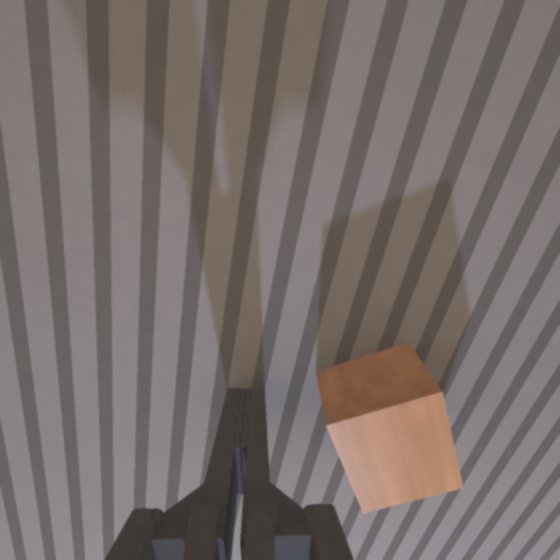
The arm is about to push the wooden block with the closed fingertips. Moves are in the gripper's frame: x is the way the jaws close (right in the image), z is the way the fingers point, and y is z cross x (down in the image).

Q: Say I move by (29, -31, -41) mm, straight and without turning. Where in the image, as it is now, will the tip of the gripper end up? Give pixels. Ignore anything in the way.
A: (347, 438)

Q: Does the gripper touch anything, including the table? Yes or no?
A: No

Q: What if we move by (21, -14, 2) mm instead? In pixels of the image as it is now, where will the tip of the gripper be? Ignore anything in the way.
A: (300, 378)

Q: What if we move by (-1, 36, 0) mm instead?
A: (248, 473)
